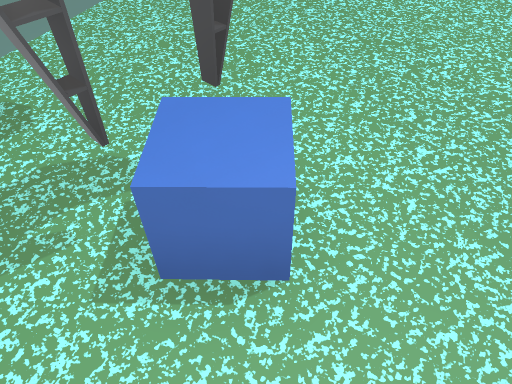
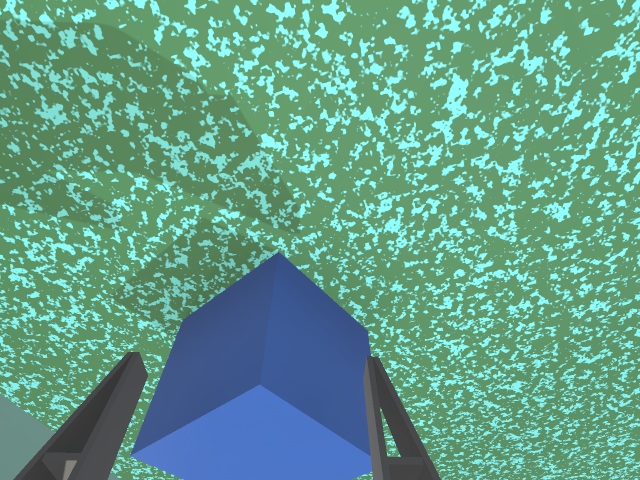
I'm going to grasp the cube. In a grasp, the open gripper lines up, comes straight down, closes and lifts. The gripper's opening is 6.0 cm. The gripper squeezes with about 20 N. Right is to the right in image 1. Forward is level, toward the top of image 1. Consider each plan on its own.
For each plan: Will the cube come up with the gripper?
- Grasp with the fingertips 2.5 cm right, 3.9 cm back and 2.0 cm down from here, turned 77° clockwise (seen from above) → No
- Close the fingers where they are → No
